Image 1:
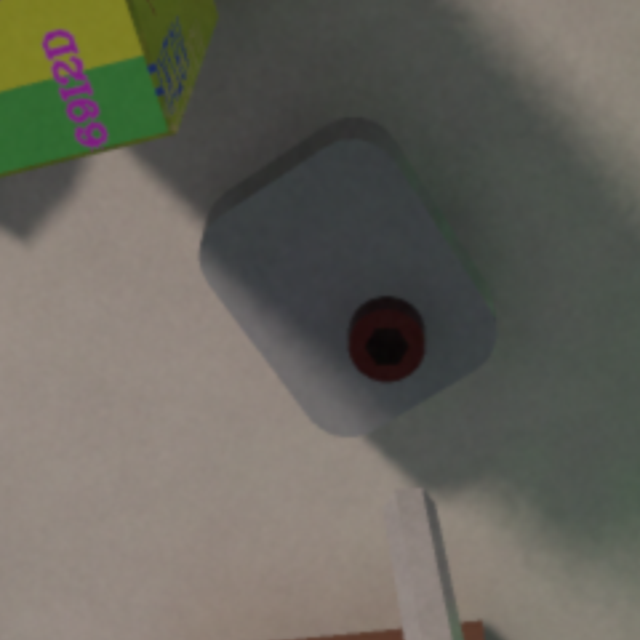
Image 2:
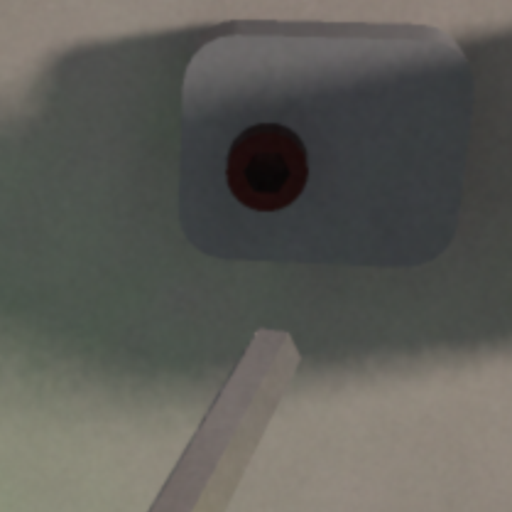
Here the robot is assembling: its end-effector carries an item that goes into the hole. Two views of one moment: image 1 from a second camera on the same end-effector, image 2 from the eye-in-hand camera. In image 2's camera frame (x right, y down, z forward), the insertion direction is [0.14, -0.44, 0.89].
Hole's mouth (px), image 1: [387, 346]
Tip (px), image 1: [408, 504]
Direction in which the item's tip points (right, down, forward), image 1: [-0.13, -0.71, 0.69]
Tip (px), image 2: [273, 352]
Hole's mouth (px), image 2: [266, 172]
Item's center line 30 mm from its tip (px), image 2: [195, 495]
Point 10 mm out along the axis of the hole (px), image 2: [266, 197]
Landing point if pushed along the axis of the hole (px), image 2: [274, 199]
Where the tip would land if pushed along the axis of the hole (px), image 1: [403, 326]
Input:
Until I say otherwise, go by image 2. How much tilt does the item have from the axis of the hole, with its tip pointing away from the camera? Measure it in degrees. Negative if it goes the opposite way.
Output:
0.9
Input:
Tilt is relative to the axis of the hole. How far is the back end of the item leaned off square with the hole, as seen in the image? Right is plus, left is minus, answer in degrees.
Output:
-11.7°
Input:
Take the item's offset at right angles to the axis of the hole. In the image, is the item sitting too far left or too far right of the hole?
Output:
Right
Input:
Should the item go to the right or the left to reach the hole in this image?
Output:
The left
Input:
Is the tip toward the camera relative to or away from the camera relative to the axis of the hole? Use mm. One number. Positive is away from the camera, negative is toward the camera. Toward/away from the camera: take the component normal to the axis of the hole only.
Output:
3.5
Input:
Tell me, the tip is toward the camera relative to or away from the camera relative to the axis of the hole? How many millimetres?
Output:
Away, 3.5 mm
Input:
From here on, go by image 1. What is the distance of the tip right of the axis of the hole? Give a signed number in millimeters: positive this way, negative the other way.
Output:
2.2
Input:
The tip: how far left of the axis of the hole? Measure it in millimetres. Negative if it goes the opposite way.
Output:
-2.2
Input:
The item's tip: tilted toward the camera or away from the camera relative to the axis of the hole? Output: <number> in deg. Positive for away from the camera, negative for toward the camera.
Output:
-10.2
